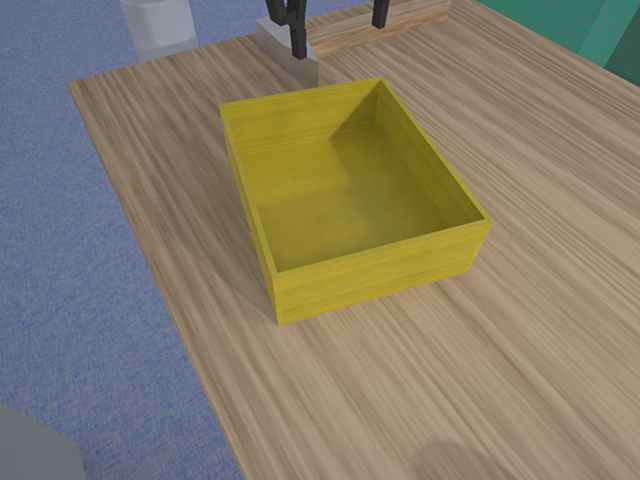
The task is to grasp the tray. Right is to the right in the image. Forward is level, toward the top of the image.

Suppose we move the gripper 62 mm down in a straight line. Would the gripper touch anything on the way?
Yes.
